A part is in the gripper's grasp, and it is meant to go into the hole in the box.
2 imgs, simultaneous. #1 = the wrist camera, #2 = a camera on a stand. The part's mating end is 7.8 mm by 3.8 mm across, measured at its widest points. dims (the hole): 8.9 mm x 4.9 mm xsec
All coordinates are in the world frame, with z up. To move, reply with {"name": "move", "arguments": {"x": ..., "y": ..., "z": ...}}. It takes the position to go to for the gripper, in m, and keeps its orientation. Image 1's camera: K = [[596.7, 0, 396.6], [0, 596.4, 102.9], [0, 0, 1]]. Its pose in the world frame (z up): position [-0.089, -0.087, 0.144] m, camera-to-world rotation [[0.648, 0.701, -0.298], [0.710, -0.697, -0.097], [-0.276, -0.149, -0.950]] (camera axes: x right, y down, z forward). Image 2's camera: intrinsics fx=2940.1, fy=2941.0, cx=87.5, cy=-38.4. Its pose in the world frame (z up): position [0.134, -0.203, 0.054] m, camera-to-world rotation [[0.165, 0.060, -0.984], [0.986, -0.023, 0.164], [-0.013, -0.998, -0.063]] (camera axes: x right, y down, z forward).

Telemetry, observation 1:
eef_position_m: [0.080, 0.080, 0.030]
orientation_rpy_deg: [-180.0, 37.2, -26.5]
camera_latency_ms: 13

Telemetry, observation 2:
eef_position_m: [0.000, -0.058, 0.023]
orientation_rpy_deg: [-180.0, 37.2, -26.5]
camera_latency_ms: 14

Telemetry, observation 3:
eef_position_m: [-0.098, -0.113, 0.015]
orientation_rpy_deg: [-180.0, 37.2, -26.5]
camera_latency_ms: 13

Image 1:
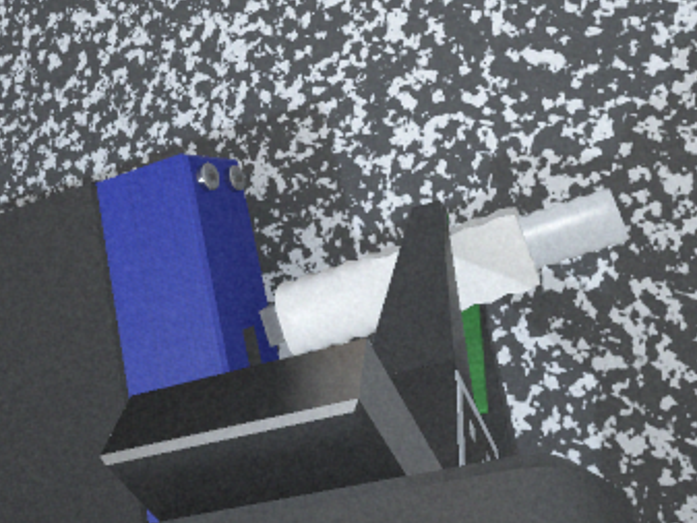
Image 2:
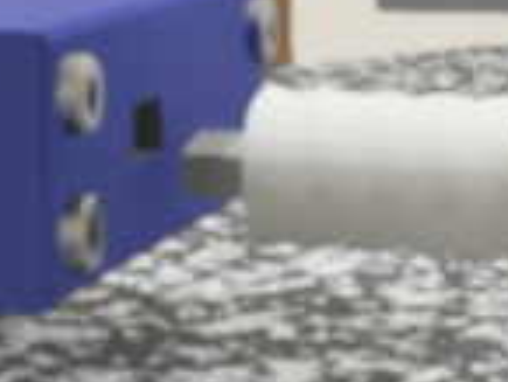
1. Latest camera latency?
13 ms
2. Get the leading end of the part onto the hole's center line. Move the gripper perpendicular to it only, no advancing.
{"name": "move", "arguments": {"x": -0.095, "y": -0.115, "z": 0.018}}
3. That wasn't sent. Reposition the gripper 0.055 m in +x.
{"name": "move", "arguments": {"x": -0.043, "y": -0.113, "z": 0.015}}
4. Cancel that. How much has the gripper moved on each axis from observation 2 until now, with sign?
[-0.098, -0.055, -0.008]
